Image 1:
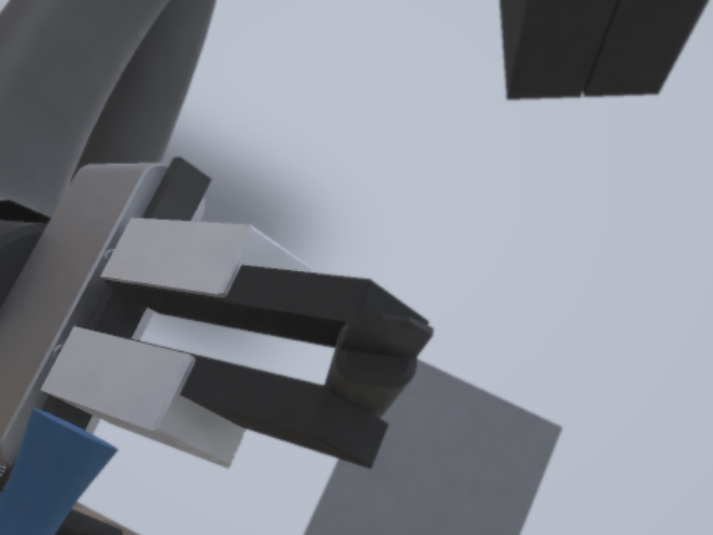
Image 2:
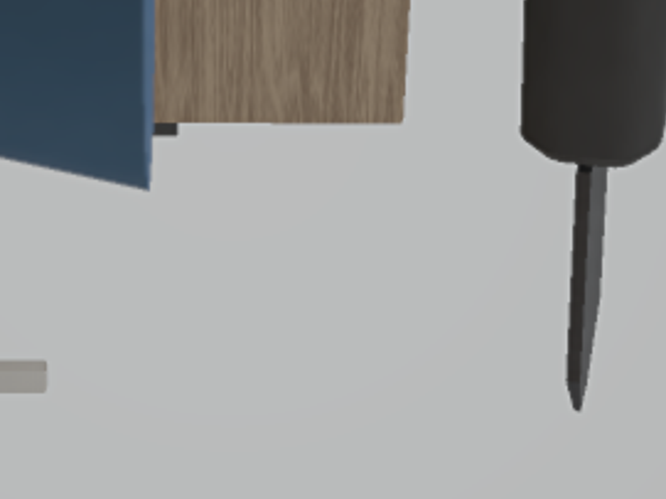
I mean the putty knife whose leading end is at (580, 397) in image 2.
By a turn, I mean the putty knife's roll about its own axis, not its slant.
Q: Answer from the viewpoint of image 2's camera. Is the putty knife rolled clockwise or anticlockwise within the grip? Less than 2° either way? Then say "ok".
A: Clockwise
